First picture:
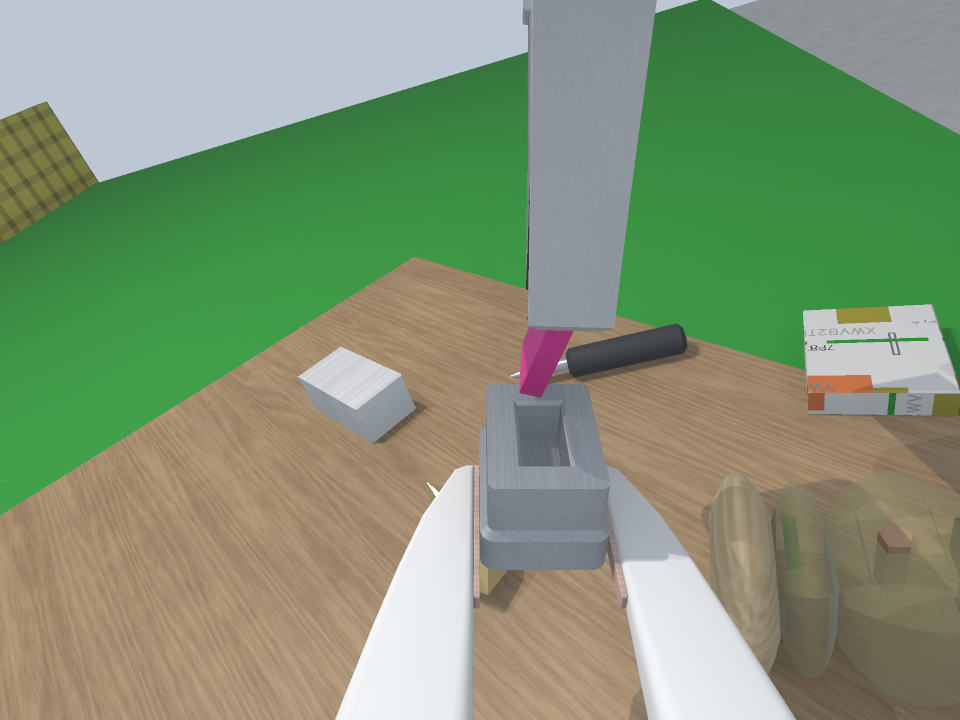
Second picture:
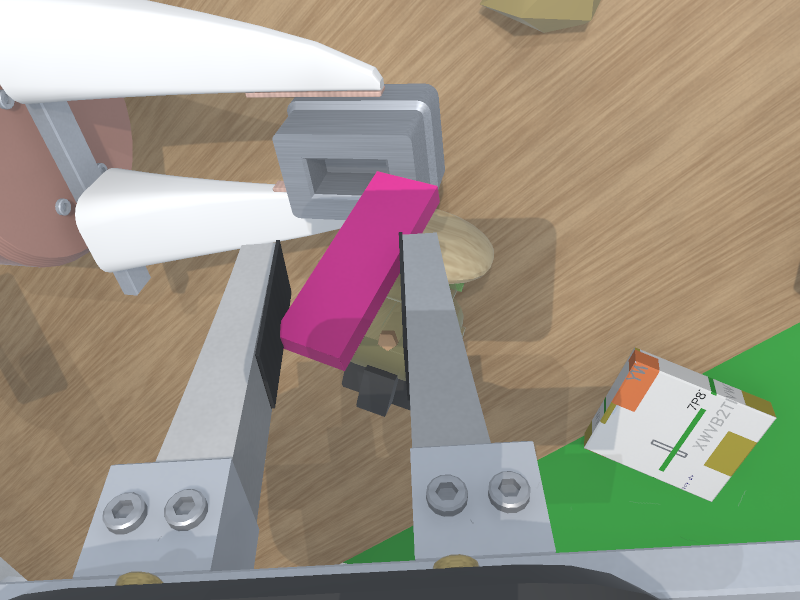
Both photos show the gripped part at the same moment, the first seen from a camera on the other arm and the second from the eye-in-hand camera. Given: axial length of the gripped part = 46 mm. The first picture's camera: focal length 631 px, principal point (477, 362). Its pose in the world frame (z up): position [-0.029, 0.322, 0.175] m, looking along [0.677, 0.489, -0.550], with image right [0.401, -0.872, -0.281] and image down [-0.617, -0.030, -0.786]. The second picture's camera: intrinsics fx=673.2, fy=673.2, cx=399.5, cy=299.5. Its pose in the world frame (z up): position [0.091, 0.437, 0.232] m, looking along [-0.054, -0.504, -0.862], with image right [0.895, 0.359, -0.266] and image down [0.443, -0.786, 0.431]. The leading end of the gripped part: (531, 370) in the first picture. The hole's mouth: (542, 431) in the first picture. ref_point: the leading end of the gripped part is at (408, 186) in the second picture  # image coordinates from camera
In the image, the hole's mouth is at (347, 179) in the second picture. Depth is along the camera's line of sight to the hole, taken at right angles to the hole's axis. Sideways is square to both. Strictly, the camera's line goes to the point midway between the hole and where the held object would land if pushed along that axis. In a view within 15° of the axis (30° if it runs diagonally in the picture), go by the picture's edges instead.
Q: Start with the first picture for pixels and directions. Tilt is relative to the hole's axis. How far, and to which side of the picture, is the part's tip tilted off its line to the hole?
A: 14° to the left

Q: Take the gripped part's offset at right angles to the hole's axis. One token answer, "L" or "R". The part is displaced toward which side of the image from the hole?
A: L

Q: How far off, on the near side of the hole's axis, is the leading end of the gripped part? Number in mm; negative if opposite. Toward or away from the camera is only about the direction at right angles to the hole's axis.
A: -16

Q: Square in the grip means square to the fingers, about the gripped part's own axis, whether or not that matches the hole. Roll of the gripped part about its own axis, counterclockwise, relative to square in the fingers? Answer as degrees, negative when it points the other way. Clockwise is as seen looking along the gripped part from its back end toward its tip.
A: +6

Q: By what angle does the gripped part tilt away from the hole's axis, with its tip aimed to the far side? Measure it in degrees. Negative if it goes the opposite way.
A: +12

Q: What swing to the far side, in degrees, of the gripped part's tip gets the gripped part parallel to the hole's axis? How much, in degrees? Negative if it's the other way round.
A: -12

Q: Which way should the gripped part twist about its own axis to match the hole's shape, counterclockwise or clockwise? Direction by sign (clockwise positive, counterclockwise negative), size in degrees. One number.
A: -4
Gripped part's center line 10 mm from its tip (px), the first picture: (544, 341)
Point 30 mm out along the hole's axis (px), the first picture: (552, 308)
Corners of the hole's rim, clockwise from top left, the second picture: (305, 160), (384, 162), (390, 198), (313, 195)
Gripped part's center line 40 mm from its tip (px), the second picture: (322, 329)
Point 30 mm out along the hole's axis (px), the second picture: (304, 259)
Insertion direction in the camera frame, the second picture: [0.24, -0.67, 0.71]
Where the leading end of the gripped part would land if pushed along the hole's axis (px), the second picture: (412, 175)
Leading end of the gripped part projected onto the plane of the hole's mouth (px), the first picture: (530, 385)

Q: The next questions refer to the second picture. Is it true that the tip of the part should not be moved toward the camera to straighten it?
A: Yes
